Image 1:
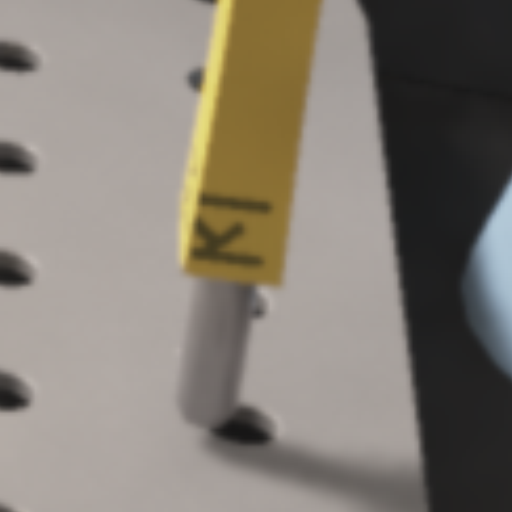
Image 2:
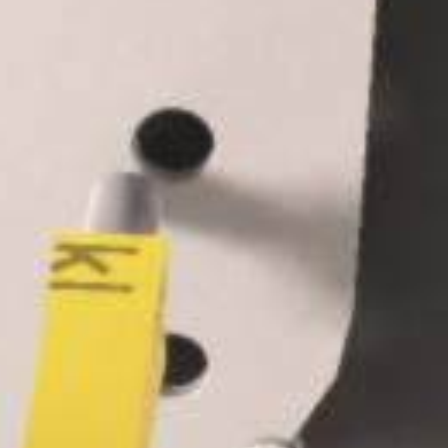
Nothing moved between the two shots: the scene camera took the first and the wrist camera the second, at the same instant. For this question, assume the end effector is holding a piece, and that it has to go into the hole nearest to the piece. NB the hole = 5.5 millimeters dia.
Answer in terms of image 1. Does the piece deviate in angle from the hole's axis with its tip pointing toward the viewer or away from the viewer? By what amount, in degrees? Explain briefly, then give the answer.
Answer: Tip at (202, 416)
30 mm back along its center line: (262, 51)
If it were straight, that would be at (263, 53)
The difference has a component of 1.2 px away from the viewer
At about 6.34 px/mm, that's 1.2 / 6.34 = 0.2 mm
Its tail end leans asin(0.2 / 30) = 0° that way
So: 0°
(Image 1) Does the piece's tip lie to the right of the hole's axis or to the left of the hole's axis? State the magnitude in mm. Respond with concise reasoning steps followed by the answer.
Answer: Tip at (202, 416), hole at (241, 422)
Gap along the axis ≈ 1.8 mm
Pushed straight in, it lands at (199, 436)
Its miss has a component of 39.4 px to the left
Scale that way ≈ 13.89 px/mm
Offset = 39.4 / 13.89 = 2.8 mm
So: left, 2.8 mm
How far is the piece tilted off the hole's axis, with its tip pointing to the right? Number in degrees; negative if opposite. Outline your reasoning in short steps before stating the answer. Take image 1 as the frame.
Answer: Tip at (202, 416)
30 mm back along its center line: (262, 51)
If it were straight, that would be at (263, 53)
The difference has a component of 2.1 px to the left
At about 14.47 px/mm, that's 2.1 / 14.47 = 0.1 mm
Its tail end leans asin(0.1 / 30) = 0° that way
So: 0
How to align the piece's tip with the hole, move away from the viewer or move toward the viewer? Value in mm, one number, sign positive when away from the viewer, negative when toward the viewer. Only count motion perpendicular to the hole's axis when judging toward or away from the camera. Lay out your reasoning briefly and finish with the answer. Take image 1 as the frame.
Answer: Image 1: tip at (202, 416), hole at (241, 422)
Image 2: tip at (126, 193), hole at (174, 146)
Let g be the gap along the axis, d the offset away from image 1's camera, and s the offset to the right in image 1
s ≈ -2.8 mm
In image 1 it looks -0.1 mm out along the axis: 0.86 g + 0.52 d = -0.1
In image 2 it looks 3.5 mm out along the axis: 0.47 g - 0.88 d + 0.03 s = 3.5
Solving: g = 1.8 mm, d = -3.1 mm
So: 3.1
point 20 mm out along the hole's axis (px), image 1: (282, 185)
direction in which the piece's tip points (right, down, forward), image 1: [-0.07, 0.92, 0.38]
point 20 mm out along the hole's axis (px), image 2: (158, 298)
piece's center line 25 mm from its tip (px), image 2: (96, 392)
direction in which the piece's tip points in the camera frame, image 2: [0.00, -0.60, 0.80]
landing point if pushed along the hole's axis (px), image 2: (128, 180)
